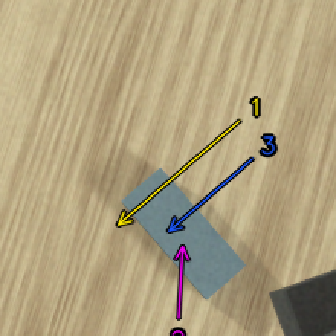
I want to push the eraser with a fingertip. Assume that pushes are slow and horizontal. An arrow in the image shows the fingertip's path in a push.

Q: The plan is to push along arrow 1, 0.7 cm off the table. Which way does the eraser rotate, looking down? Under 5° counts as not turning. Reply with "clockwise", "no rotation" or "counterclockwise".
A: counterclockwise
